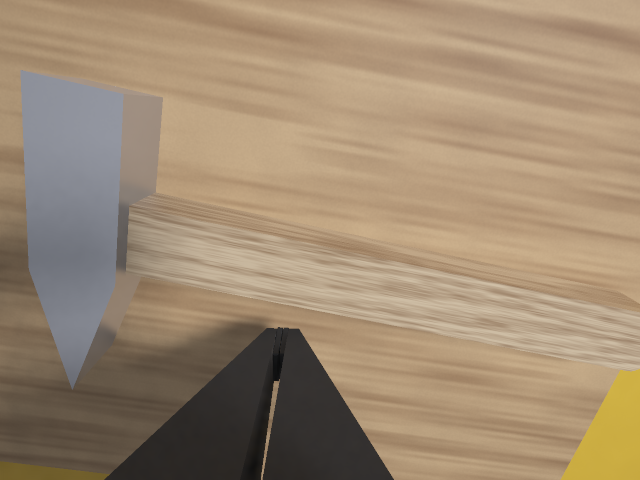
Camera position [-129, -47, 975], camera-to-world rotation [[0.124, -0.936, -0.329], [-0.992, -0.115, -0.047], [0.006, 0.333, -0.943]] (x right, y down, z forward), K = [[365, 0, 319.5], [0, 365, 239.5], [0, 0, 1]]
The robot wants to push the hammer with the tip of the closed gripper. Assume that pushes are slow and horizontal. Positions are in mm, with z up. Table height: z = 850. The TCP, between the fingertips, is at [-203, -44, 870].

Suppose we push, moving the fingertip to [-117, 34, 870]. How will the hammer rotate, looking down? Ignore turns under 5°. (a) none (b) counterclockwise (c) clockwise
b

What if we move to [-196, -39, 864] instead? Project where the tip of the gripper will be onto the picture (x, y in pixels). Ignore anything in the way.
[273, 312]
